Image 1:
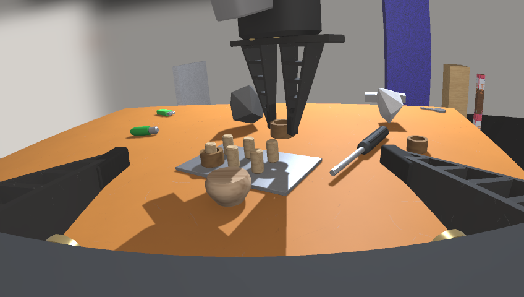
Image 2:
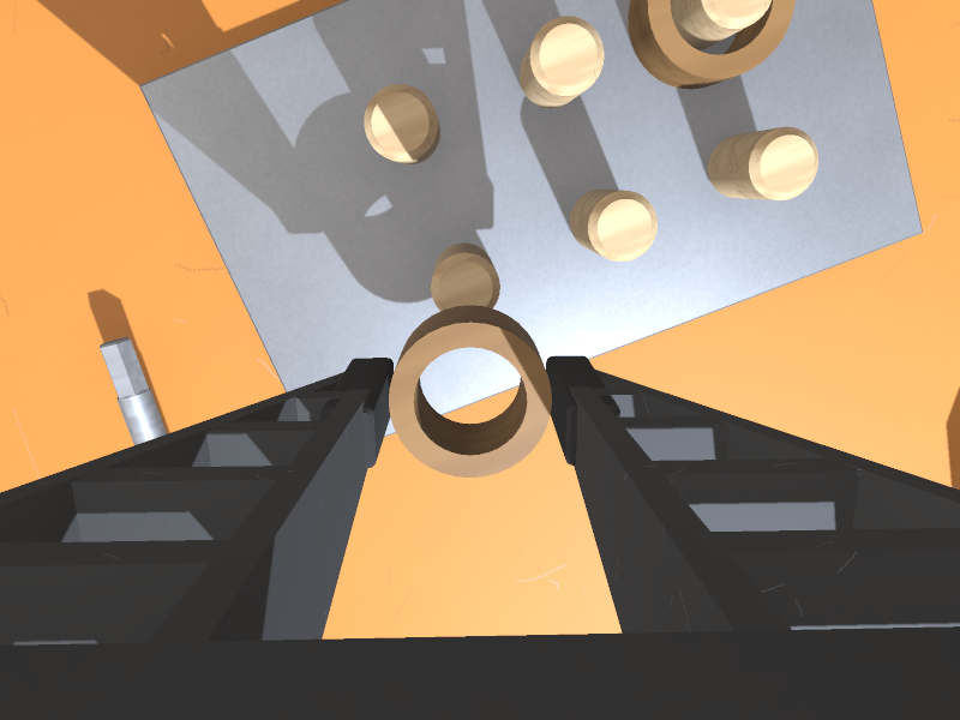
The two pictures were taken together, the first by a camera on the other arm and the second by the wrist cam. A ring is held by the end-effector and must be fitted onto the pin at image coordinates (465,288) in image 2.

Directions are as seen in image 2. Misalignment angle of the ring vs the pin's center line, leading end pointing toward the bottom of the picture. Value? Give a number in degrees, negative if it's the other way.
-1
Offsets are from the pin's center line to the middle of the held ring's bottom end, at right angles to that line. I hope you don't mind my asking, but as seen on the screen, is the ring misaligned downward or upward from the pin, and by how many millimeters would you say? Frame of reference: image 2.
Downward, 13.7 mm
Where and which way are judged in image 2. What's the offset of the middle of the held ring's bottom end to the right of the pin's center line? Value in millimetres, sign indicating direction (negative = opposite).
0.6
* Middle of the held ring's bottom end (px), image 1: (282, 135)
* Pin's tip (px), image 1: (271, 140)
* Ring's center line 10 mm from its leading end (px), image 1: (282, 125)
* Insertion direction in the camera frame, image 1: [0.08, 0.94, 0.33]
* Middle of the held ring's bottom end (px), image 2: (470, 376)
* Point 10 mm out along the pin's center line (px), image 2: (466, 299)
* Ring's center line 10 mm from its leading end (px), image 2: (470, 395)
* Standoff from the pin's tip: 1.4 mm
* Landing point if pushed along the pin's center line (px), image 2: (470, 374)
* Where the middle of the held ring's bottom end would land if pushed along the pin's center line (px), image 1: (282, 136)
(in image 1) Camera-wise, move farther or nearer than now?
Nearer
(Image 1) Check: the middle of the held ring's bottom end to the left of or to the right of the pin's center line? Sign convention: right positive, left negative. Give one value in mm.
10.3
